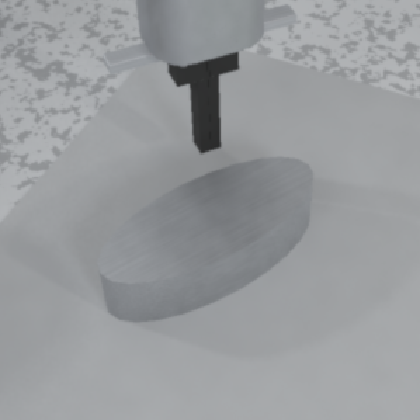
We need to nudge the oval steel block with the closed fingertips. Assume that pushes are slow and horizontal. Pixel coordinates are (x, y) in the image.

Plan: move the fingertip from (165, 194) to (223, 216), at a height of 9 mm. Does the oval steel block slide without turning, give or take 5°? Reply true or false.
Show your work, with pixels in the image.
In the image, it goes mostly right.
The center of mass is at (211, 236). Projected to the push's height, it's at (211, 244).
The push's line passes above the center of mass.
Pushing right, above the center of mass, turns it clockwise.
Answer: false
